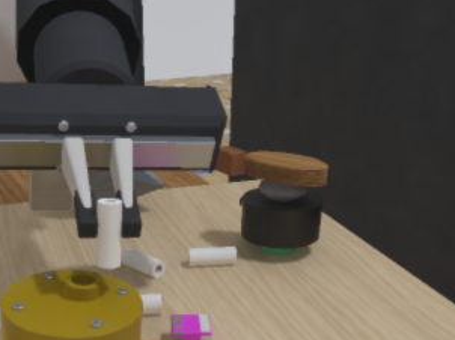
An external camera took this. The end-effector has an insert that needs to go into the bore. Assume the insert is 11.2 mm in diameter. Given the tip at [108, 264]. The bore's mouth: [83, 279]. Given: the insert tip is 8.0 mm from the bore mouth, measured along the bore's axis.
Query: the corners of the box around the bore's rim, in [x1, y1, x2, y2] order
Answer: [70, 274, 95, 285]
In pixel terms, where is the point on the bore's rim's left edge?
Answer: [70, 279]
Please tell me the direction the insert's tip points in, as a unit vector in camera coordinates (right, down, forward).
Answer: [-0.03, 0.94, 0.35]
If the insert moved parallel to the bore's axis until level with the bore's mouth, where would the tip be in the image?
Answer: [107, 280]
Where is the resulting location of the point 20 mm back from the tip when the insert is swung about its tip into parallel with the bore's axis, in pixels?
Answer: [109, 224]
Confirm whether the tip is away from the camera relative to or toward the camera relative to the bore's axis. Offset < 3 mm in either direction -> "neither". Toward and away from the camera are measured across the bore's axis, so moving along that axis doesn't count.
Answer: neither
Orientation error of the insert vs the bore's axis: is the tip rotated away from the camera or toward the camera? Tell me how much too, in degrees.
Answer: 8° toward
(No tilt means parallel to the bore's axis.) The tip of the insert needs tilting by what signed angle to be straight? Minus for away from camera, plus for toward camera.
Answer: -8°
